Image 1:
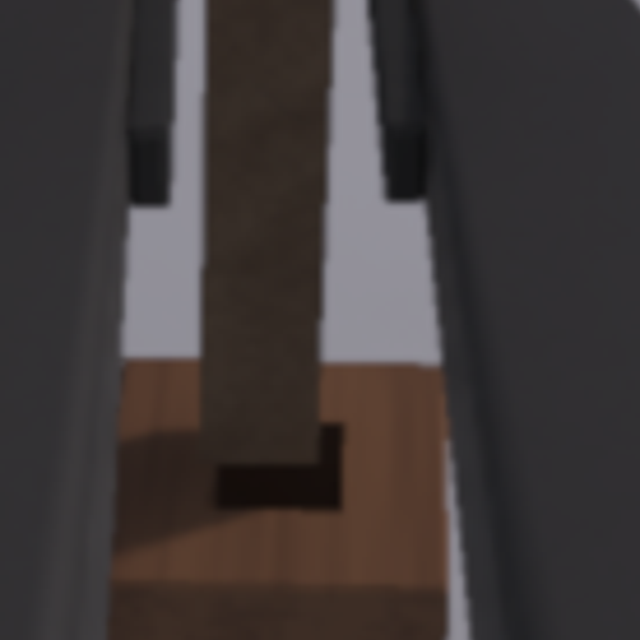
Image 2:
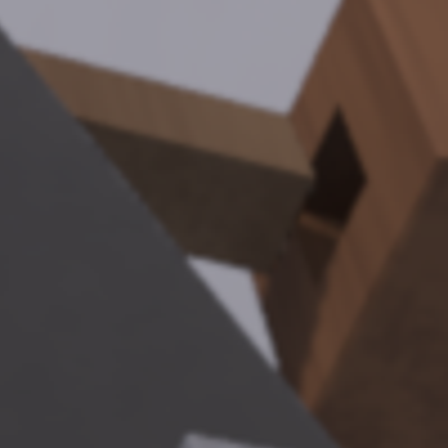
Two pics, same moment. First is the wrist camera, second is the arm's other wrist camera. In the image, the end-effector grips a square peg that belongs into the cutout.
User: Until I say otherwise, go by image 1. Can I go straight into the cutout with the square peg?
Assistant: Not yet. Twist the square peg 3° clockwise, as seen from its back end. Move the square peg 1 mm to the right and 1 mm toward the viewer. Then push it straight in.

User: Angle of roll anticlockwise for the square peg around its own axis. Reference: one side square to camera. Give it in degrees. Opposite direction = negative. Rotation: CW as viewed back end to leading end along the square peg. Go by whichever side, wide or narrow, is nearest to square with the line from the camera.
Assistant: +1
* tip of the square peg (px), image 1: (257, 429)
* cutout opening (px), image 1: (277, 464)
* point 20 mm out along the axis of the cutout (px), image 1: (277, 214)
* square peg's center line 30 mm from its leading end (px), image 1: (267, 39)
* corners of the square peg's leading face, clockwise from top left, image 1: (206, 396), (306, 396), (309, 463), (205, 463)
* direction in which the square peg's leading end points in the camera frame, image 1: [-0.04, 0.90, 0.44]
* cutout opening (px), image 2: (327, 194)
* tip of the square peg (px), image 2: (284, 196)
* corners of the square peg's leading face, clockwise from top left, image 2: (293, 126), (316, 181), (276, 267), (254, 210)
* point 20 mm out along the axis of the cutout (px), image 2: (31, 126)
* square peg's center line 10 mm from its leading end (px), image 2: (140, 159)
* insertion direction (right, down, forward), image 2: [0.96, 0.23, 0.17]
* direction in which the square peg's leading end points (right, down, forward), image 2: [0.95, 0.25, 0.18]
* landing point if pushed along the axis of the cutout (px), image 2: (316, 203)
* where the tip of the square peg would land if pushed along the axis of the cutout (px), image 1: (257, 455)
